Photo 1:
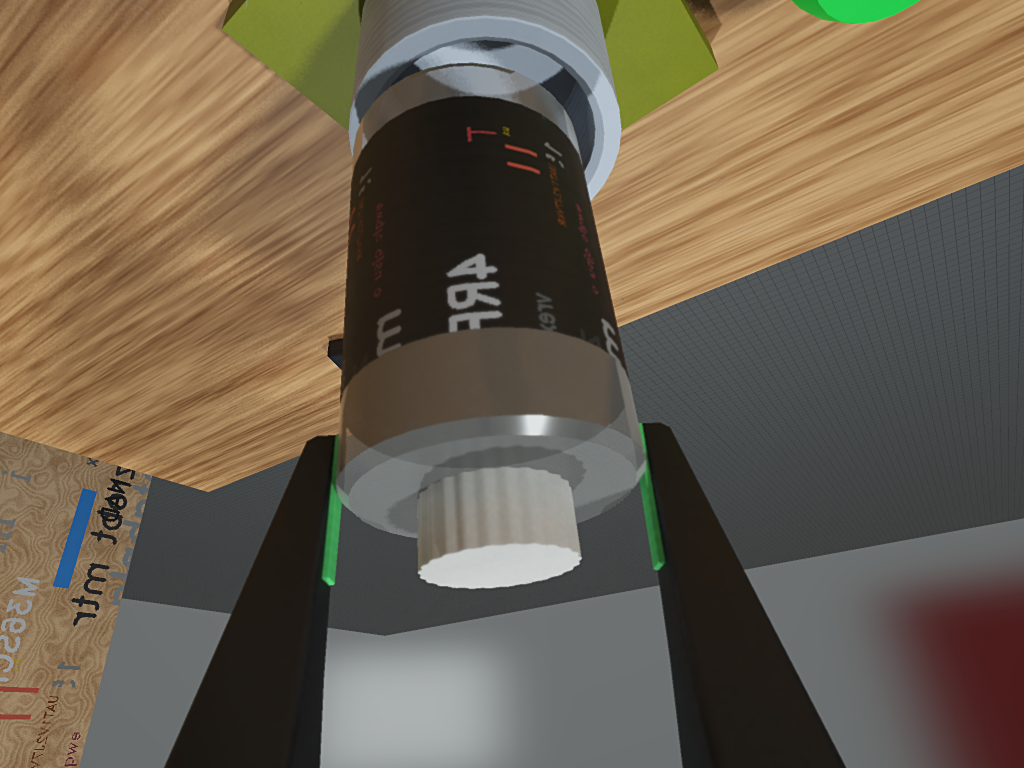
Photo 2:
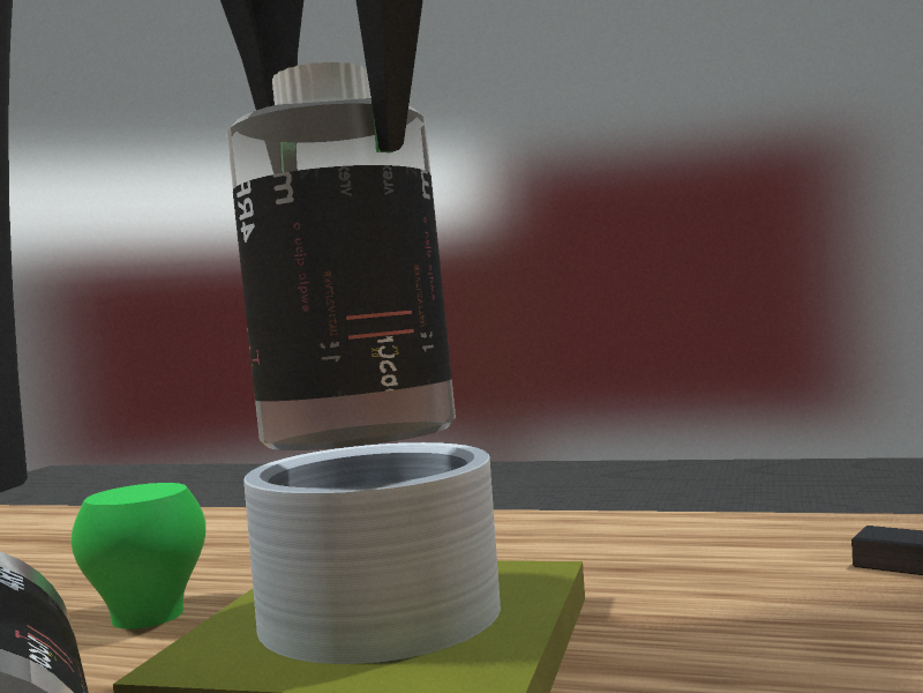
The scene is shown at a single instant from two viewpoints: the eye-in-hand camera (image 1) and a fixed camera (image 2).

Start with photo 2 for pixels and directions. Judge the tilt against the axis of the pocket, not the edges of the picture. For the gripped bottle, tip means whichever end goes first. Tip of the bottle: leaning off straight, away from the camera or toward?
Toward
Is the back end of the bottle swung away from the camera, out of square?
Yes
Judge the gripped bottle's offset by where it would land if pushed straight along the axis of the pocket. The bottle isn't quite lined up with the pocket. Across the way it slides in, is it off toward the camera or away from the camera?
toward
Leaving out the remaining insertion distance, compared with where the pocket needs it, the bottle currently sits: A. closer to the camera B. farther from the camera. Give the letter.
A
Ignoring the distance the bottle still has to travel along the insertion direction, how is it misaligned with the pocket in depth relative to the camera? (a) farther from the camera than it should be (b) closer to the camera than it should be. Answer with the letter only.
b
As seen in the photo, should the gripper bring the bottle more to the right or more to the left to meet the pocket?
It should bring it more to the right.
